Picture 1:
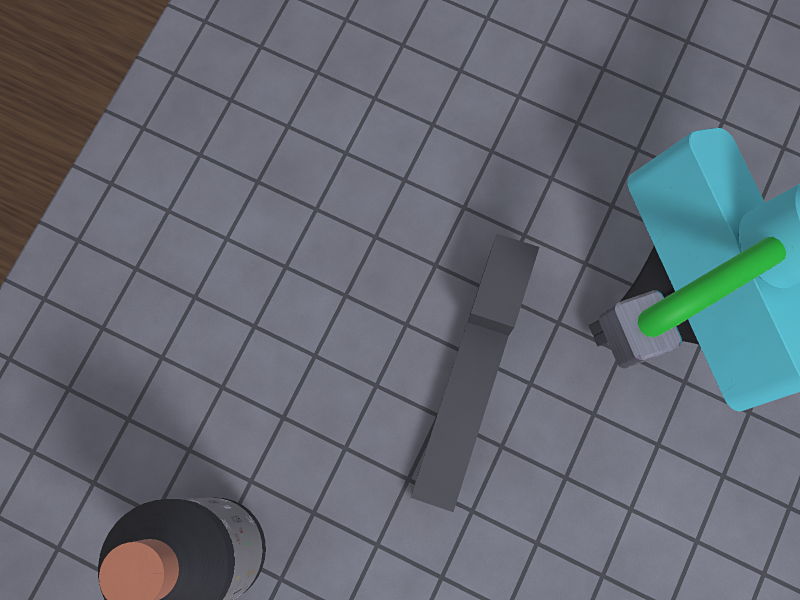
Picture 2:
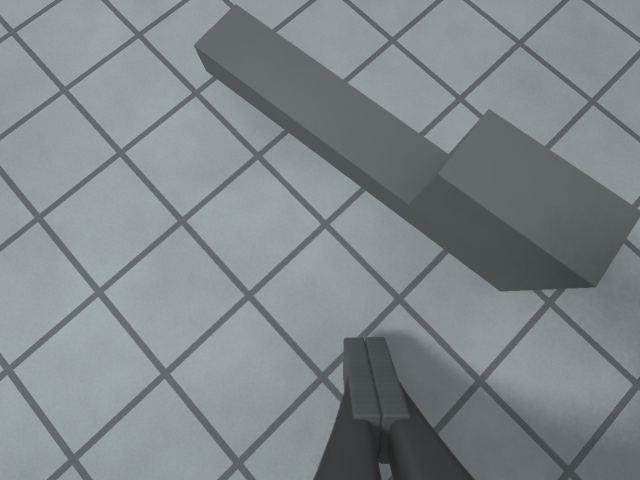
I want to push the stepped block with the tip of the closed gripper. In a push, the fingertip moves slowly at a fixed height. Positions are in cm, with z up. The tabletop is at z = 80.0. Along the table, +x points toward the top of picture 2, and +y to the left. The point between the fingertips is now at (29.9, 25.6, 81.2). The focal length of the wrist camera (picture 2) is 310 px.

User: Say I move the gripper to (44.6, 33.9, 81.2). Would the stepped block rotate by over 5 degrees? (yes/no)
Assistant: no
